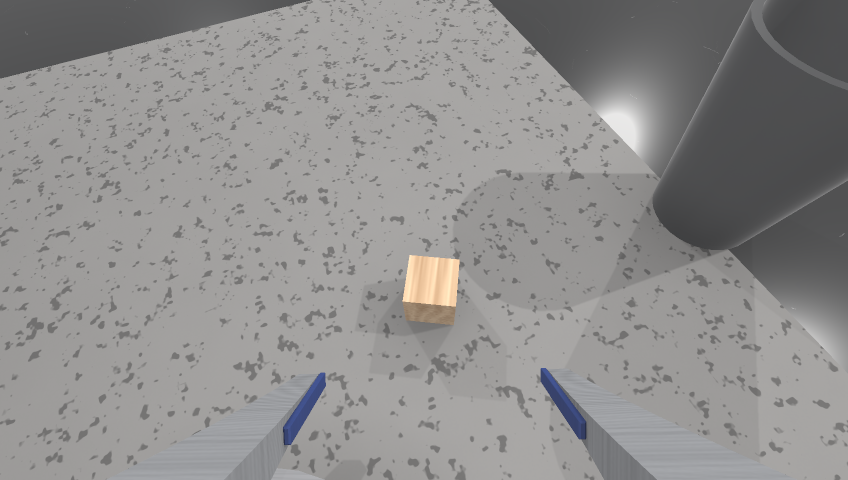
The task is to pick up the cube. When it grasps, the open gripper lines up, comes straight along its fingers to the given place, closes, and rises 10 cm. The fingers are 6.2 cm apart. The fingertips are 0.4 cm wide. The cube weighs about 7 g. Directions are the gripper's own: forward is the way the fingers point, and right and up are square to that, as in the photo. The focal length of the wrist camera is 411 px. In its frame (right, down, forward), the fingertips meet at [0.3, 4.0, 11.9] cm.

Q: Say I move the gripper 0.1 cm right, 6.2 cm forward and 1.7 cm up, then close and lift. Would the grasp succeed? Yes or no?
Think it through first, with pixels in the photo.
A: Open fingertips: [362, 284] and [505, 281]
Their height above the table: 2.2 cm
Way in: clear.
The fingers overlap it by 0.2 cm from their tips.
Width at the pads: 2.2 cm
Once gripped, the pads press on it about 10° from head-on.
Weight: about 7 g
Center of mass: [432, 290]
The pads can hold that.
Answer: Yes

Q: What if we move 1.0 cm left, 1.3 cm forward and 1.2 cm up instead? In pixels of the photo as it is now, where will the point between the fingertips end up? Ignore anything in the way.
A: [399, 324]

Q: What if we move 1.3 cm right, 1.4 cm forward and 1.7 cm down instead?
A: [473, 409]

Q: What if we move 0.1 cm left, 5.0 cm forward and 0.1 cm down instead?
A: [428, 331]

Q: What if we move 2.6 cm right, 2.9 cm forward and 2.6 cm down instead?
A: [504, 414]
